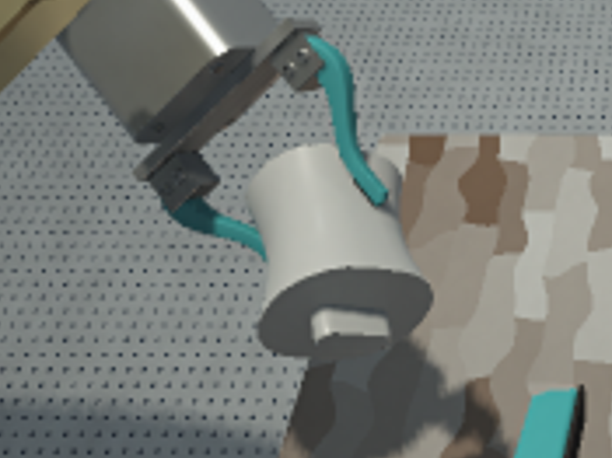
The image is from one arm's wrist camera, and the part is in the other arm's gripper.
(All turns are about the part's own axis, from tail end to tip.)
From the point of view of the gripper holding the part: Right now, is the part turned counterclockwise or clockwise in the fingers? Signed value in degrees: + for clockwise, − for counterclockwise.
11
